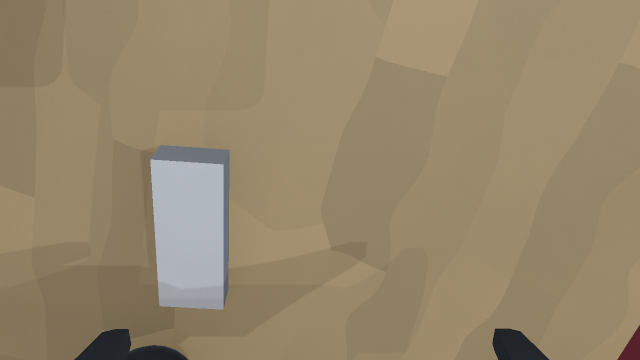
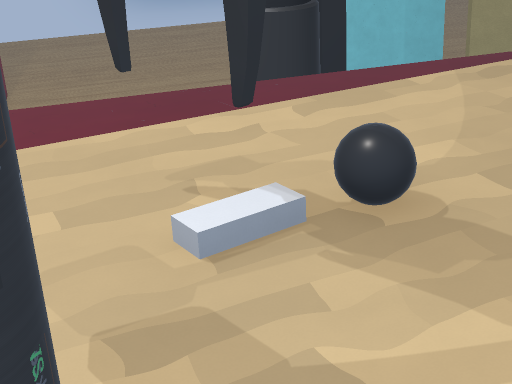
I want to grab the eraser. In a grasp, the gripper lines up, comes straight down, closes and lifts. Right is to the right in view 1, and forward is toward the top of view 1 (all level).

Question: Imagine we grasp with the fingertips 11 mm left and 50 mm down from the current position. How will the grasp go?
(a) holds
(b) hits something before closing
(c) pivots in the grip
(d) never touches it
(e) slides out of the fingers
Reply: a
